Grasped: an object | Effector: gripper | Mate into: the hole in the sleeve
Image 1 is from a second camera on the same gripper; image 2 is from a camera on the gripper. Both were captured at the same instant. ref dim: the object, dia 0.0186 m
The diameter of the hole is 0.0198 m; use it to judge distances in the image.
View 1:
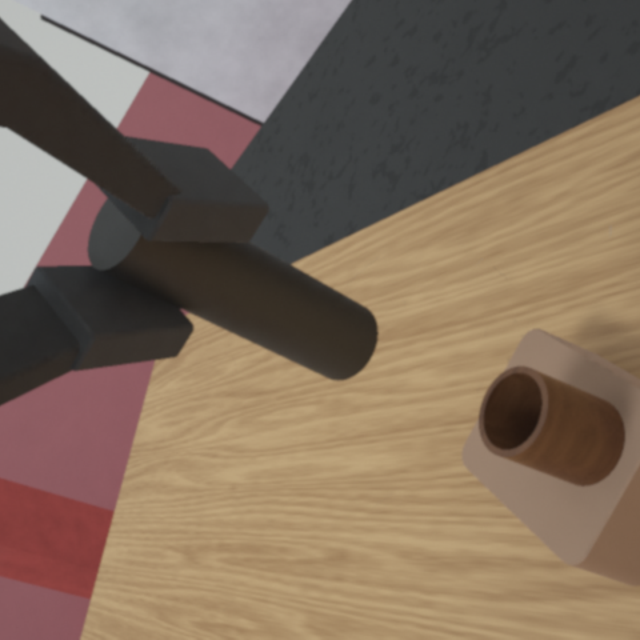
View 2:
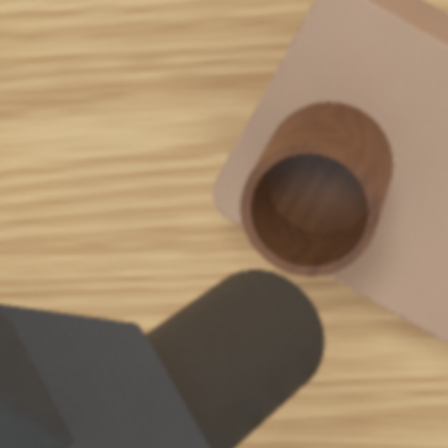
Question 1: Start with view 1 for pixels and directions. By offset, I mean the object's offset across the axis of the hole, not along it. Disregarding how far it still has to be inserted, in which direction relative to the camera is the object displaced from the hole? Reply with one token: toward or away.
away
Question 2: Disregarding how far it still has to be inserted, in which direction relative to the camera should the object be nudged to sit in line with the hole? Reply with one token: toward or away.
toward
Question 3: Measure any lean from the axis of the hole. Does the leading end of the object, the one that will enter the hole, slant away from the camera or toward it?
away
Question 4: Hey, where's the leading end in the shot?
(345, 341)
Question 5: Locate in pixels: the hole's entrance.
(511, 410)
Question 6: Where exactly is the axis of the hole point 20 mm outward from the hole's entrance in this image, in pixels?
(449, 385)
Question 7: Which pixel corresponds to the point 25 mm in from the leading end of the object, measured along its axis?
(271, 303)
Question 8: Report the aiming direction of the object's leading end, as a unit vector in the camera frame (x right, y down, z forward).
[0.72, 0.40, 0.57]
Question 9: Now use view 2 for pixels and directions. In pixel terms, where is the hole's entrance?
(308, 211)
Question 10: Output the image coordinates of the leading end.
(263, 333)
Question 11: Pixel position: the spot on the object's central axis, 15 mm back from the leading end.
(213, 372)
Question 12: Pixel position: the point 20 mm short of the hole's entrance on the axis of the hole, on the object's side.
(290, 252)
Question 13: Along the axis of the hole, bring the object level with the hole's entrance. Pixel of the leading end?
(313, 214)
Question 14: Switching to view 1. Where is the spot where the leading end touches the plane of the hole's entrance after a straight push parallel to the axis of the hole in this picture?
(510, 408)
